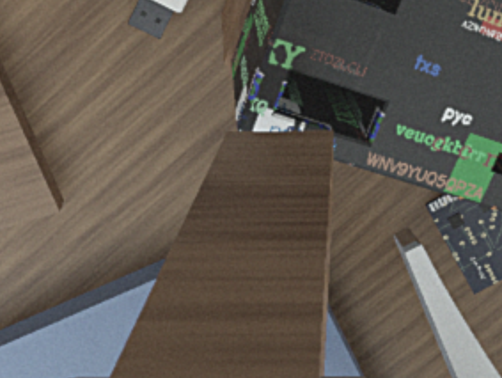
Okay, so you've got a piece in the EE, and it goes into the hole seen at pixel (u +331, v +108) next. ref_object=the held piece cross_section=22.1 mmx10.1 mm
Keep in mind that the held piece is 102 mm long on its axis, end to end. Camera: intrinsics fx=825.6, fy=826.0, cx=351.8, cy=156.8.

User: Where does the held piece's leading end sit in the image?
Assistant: (280, 153)
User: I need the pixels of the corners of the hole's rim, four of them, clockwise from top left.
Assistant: (291, 70), (386, 102), (368, 144), (274, 114)
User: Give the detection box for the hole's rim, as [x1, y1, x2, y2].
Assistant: [274, 70, 386, 144]
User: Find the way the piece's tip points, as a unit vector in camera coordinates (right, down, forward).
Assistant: [-0.01, -0.32, 0.95]
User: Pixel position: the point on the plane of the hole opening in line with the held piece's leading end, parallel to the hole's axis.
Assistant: (277, 137)
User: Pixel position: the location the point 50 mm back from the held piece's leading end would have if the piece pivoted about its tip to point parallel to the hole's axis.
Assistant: (306, 273)
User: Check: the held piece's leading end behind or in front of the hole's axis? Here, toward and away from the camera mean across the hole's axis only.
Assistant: Behind
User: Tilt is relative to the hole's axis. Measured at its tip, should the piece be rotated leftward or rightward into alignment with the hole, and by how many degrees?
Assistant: Leftward, 7.4°
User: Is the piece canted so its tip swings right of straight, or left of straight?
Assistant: Right
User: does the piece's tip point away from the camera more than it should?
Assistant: yes
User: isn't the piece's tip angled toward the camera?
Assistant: no
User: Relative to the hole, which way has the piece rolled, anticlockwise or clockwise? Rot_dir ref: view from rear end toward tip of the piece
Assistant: Anticlockwise
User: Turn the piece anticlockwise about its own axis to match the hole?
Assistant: No
